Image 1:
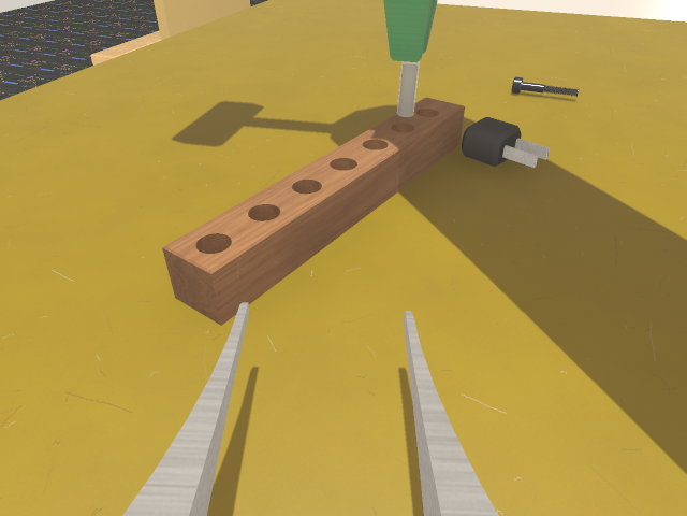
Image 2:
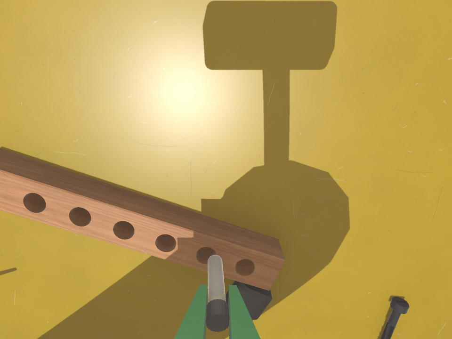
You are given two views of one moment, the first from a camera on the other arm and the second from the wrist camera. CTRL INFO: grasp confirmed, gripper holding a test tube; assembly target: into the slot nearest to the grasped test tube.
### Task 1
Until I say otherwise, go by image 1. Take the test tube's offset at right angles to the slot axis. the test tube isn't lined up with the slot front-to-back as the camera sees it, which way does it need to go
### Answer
forward, toward the camera
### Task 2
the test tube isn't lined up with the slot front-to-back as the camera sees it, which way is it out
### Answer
back, away from the camera
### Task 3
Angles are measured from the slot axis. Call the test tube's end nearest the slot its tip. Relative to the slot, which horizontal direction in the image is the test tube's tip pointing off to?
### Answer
Left
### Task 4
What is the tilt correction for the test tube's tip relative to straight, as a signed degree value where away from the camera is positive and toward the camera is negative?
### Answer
+2.8°
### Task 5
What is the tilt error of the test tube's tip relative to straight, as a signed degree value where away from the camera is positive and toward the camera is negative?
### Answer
-2.8°
